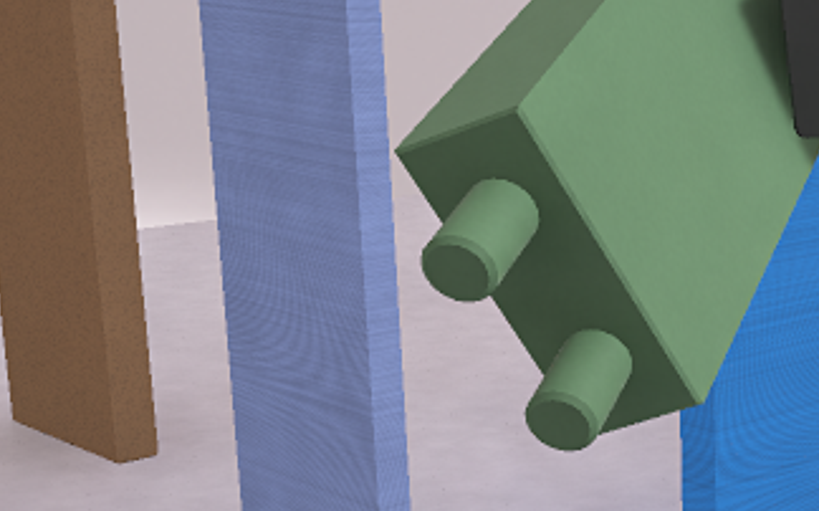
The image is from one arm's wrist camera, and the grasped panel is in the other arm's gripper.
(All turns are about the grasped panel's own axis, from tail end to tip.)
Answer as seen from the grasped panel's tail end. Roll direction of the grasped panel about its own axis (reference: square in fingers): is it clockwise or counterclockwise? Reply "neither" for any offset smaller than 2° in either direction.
Clockwise

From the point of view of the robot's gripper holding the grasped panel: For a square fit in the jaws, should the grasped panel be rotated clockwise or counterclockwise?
Counterclockwise

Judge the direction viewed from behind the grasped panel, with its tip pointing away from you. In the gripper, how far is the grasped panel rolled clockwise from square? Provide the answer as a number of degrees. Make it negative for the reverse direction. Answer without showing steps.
+19

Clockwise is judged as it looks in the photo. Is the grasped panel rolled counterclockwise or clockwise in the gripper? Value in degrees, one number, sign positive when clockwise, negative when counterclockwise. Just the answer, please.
-19

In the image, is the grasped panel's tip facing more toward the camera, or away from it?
Toward
